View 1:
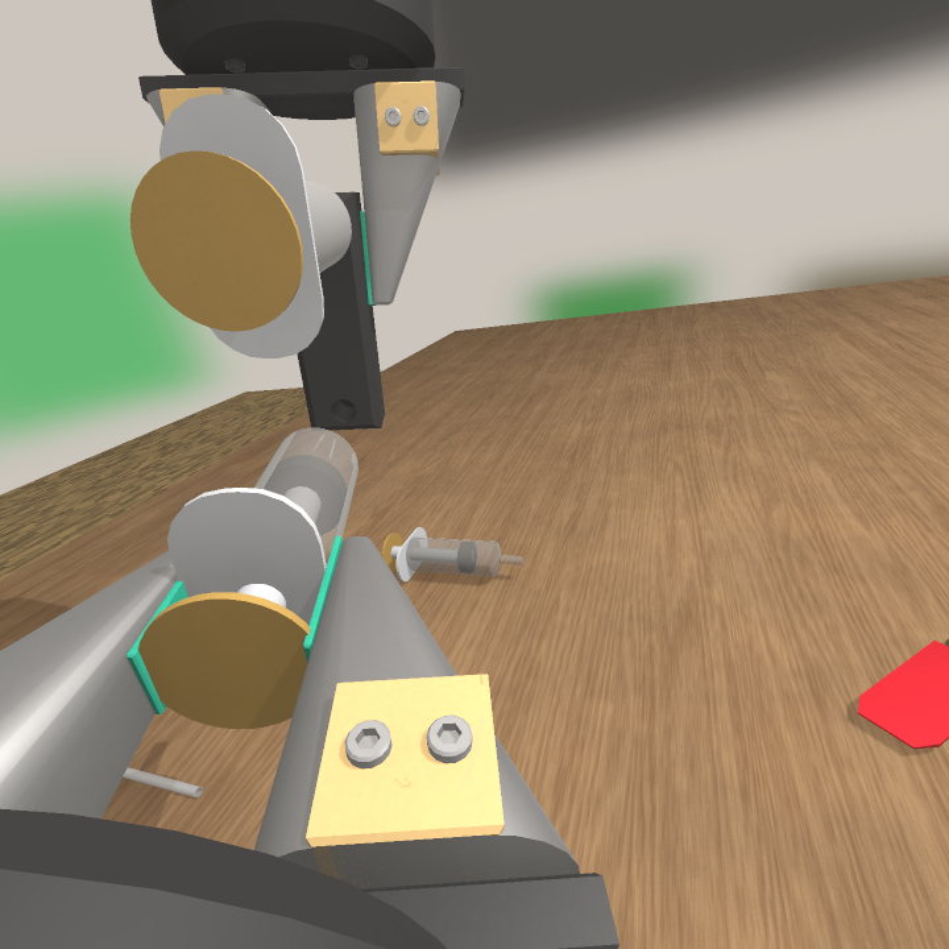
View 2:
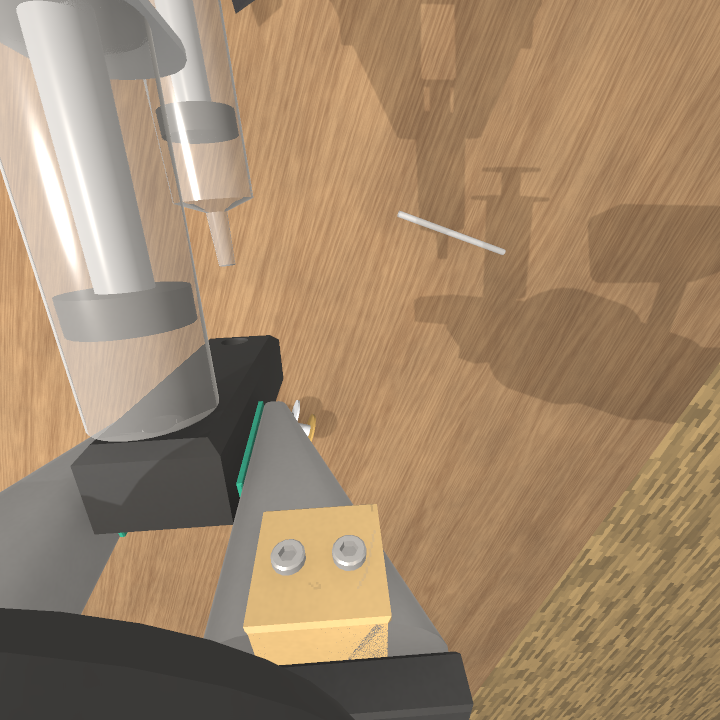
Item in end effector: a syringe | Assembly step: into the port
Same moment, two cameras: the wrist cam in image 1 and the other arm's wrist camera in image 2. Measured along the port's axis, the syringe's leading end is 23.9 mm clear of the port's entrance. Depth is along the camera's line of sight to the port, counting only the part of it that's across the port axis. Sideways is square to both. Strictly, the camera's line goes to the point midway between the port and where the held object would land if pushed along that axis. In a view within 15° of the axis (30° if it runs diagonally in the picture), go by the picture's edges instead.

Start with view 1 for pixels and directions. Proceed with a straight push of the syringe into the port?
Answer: Not yet. Swing the syringe's back end 3 degrees away from the viewer, pivoting on its leading end. Move the syringe 1.2 mm toward the viewer. Then push it straight in.
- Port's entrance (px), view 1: (343, 411)
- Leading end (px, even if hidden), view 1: (327, 440)
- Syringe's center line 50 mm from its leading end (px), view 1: (293, 524)
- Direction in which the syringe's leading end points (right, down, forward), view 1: [-0.08, -0.46, 0.89]
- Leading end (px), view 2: (227, 265)
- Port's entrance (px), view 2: (234, 341)
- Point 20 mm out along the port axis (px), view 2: (224, 278)
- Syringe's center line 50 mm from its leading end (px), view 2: (186, 65)
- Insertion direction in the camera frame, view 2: [0.05, 0.94, 0.34]
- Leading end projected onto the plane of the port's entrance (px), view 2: (239, 340)
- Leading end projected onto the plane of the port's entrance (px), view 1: (340, 412)
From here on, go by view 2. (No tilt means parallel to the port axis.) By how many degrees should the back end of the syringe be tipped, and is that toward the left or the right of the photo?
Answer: 3°, toward the right.
